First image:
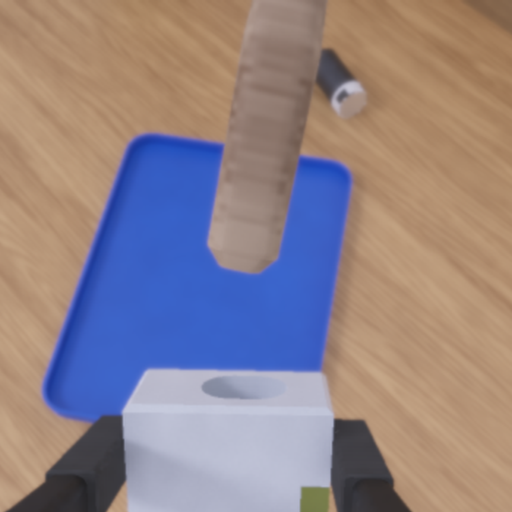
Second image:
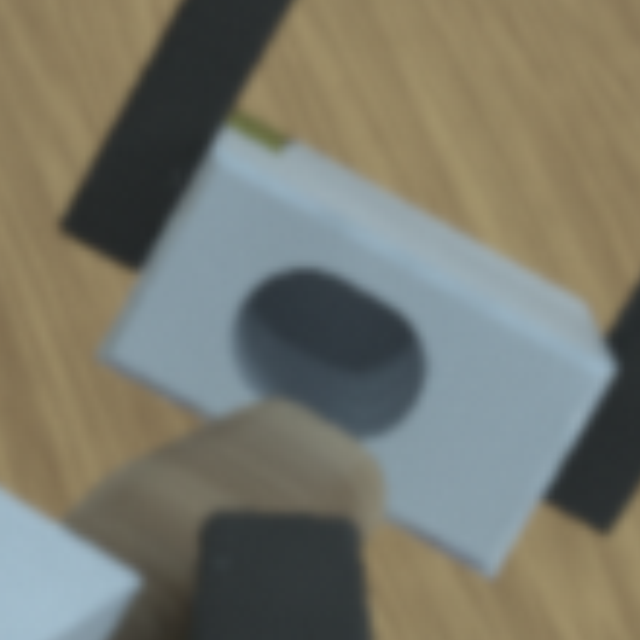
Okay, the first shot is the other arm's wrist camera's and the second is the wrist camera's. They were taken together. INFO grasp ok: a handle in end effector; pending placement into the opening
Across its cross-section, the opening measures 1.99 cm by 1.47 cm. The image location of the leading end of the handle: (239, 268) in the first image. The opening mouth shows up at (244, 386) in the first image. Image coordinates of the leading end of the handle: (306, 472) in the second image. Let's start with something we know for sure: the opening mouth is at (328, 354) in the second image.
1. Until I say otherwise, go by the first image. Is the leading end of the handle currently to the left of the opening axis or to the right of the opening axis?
left
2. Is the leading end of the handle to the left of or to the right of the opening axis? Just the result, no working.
left
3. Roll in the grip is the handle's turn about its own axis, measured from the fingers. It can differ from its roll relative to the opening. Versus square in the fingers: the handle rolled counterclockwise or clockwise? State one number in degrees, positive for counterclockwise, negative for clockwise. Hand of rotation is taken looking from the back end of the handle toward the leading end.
-27
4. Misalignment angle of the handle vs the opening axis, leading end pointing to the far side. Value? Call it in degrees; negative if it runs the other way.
2
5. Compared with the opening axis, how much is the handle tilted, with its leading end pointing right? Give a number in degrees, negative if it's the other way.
-10
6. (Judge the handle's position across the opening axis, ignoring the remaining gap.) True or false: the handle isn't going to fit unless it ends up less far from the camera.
True
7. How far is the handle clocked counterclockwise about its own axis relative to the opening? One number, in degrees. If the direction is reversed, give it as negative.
-1
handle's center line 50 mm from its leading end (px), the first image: (285, 28)
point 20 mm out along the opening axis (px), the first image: (244, 303)
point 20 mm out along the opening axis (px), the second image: (323, 396)
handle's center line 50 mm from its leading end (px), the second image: (175, 564)
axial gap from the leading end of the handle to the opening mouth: 26.9 mm
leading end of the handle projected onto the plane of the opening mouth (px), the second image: (315, 407)
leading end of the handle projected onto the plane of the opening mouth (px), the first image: (239, 378)
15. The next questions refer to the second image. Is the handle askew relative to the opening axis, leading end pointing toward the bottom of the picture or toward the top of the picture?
down
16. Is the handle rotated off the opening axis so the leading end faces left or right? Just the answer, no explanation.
right
